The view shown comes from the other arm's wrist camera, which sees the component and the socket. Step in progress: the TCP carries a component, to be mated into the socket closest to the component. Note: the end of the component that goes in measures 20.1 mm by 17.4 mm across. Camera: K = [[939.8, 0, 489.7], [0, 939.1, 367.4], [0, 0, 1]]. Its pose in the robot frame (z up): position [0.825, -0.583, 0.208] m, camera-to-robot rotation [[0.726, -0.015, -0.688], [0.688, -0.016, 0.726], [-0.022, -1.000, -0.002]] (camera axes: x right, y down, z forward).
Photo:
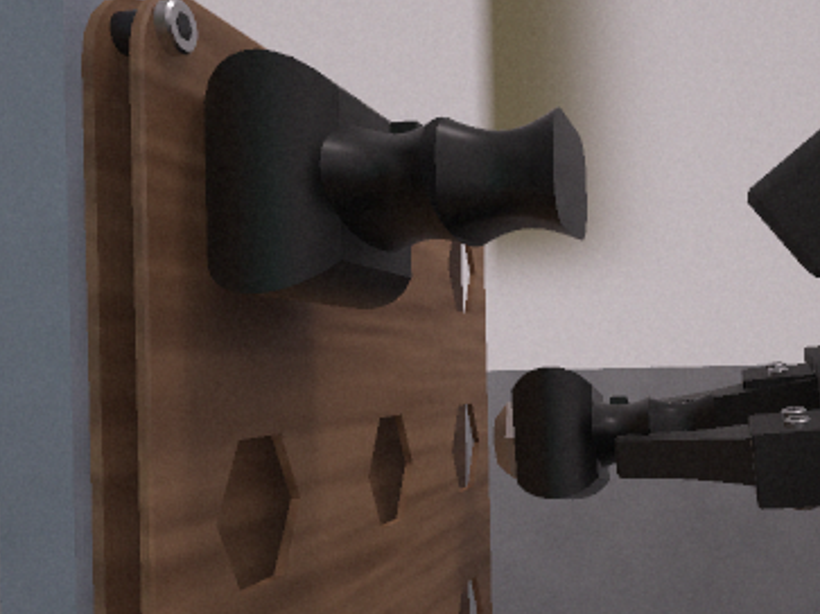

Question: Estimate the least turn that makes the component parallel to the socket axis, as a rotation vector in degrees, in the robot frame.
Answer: [-2, 4, -2]
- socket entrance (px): (466, 446)
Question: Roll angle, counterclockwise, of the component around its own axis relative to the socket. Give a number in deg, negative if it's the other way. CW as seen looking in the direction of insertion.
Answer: -8
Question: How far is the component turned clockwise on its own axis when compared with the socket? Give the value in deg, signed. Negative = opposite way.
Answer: 8
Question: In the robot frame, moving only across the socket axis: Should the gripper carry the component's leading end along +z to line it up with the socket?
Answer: no
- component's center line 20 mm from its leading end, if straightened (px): (583, 442)
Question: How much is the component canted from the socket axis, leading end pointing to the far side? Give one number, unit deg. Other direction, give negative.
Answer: -2
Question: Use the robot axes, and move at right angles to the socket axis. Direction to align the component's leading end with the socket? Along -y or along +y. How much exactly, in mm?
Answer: +y, 1.4 mm
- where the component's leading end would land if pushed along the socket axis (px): (464, 442)
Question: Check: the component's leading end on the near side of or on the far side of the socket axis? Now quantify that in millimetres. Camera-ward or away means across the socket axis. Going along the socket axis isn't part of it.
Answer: near side, 1.7 mm
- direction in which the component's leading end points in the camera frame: [-0.97, 0.09, 0.21]
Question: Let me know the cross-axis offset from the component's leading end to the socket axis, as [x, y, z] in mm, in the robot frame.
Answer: [-0.8, 1.4, -1.2]
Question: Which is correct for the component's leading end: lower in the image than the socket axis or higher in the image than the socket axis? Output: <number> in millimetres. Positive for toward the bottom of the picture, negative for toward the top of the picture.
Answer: -1.0
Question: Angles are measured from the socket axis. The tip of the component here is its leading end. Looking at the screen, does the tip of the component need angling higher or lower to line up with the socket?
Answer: Higher
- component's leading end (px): (498, 442)
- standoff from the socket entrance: 8.4 mm
